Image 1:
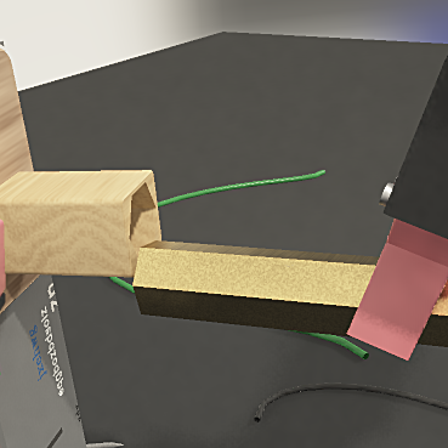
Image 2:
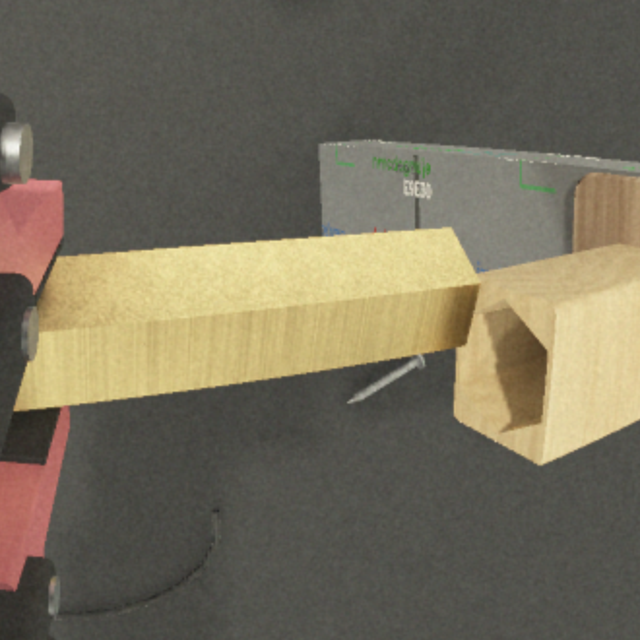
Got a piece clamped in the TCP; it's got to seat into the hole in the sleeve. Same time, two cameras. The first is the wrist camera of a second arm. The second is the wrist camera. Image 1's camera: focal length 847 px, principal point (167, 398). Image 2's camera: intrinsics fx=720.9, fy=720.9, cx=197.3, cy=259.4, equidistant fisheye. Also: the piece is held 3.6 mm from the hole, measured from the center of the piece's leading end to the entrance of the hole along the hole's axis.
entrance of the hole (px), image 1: (143, 223)
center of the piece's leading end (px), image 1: (148, 277)
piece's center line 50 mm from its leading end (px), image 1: (334, 294)
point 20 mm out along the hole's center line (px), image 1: (214, 223)
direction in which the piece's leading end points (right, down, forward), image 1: [-0.93, -0.13, 0.35]
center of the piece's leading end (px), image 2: (439, 289)
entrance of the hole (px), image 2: (500, 368)
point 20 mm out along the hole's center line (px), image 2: (395, 400)
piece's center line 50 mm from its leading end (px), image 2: (122, 325)
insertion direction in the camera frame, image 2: [0.93, -0.14, 0.33]
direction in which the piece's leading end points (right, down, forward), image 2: [0.95, -0.08, 0.31]
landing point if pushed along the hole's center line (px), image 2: (456, 285)
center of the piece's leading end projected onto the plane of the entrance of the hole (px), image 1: (135, 276)

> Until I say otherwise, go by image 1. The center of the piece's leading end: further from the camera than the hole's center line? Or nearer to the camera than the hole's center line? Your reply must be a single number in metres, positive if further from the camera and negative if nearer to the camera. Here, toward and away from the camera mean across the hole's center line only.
-0.0053

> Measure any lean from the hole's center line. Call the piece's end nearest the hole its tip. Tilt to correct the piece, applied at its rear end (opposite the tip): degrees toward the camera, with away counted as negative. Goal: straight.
-2°

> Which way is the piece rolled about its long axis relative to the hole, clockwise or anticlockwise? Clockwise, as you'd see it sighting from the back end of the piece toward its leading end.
clockwise

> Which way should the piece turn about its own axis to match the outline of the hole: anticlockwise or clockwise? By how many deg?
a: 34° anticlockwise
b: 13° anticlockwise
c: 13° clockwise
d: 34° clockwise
b

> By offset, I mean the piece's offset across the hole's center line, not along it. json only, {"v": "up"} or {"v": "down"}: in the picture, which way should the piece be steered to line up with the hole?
{"v": "up"}

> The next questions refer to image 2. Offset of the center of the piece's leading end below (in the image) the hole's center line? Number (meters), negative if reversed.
-0.0142

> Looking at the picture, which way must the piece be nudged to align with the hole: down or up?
Down
